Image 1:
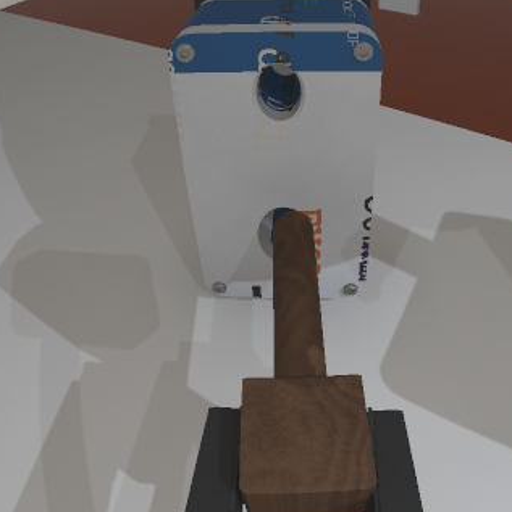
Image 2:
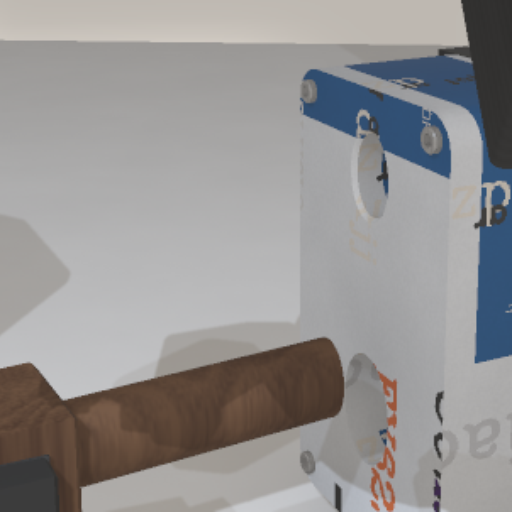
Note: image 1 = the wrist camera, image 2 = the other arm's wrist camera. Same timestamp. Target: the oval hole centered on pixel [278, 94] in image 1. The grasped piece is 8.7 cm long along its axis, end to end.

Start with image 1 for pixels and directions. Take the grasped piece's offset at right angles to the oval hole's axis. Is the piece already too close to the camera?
No
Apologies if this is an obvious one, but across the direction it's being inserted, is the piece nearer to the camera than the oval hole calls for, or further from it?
further
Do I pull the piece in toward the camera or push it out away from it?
Pull it in toward the camera, 41.6 mm.
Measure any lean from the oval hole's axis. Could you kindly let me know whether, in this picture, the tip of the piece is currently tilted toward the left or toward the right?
The tip is tilted toward the left.
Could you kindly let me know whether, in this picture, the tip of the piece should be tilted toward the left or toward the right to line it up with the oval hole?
The tip should be tilted toward the right.
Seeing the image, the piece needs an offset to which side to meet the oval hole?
The left
